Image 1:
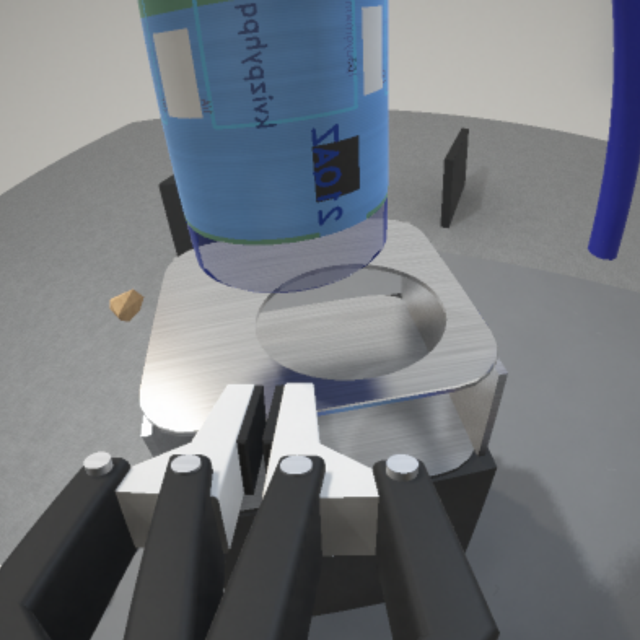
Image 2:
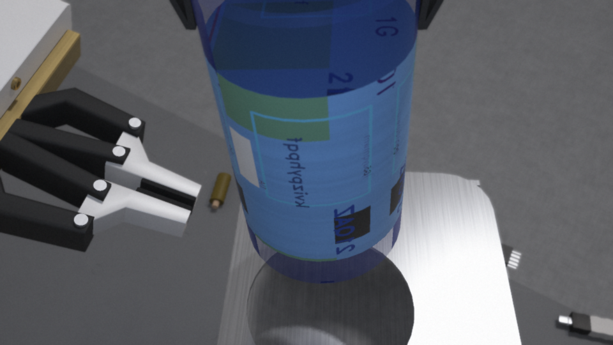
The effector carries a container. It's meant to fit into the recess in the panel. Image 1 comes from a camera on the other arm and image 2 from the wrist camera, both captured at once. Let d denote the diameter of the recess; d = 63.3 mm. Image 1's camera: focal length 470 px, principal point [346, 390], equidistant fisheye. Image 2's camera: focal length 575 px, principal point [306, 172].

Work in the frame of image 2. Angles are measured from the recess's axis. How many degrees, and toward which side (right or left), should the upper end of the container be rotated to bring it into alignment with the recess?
4° to the right

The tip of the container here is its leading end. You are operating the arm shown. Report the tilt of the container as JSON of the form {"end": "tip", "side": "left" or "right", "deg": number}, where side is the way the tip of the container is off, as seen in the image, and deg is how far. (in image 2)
{"end": "tip", "side": "right", "deg": 4}

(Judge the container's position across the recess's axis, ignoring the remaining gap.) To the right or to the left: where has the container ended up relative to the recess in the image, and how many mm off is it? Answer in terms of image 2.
To the left, 3.9 mm

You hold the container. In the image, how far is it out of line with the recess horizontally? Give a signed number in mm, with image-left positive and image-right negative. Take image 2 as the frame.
+3.9 mm

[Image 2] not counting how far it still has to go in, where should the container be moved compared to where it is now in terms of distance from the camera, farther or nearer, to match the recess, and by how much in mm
nearer, 16.1 mm
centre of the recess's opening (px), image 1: [350, 312]
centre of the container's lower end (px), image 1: [291, 239]
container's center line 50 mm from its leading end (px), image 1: [270, 63]
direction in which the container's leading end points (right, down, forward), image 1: [0.04, 0.64, 0.76]
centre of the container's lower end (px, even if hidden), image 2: [324, 220]
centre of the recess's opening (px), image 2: [330, 304]
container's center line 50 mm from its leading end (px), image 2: [315, 117]
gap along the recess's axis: 31.5 mm
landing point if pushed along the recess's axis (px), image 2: [322, 267]
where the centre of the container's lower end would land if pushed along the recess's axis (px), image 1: [302, 327]
